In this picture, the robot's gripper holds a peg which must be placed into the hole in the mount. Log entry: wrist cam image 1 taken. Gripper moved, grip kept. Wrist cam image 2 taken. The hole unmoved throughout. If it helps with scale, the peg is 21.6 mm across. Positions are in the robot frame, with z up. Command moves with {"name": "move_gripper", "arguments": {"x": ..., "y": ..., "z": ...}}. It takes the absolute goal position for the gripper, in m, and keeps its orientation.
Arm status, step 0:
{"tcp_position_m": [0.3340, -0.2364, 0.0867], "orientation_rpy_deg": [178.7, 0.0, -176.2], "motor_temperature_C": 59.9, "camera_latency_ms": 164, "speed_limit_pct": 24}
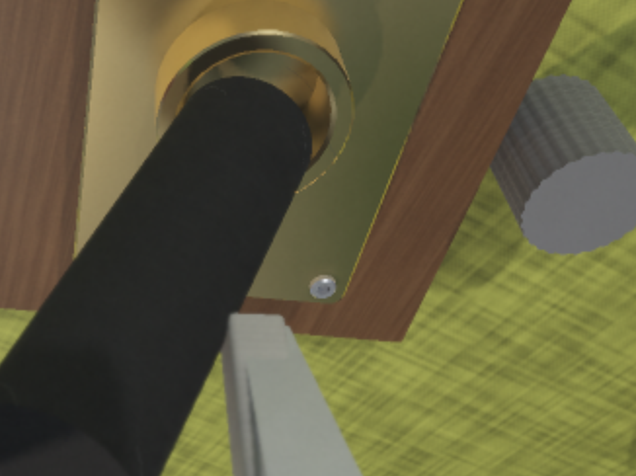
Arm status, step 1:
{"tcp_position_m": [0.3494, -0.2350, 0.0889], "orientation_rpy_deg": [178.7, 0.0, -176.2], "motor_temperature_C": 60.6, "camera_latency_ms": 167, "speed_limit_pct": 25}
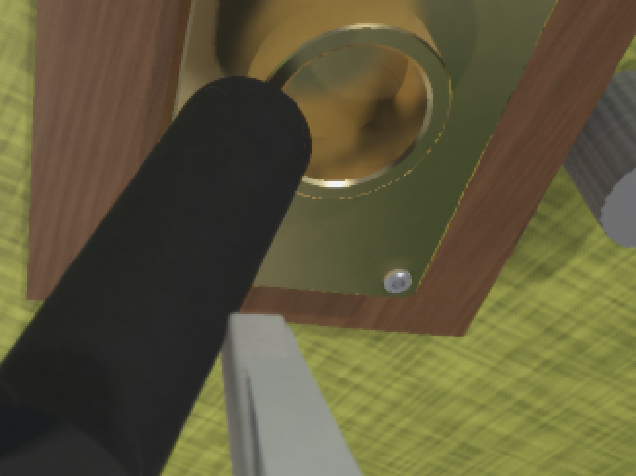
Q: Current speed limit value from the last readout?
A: 25%
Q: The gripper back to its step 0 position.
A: {"name": "move_gripper", "arguments": {"x": 0.3340, "y": -0.2364, "z": 0.0867}}
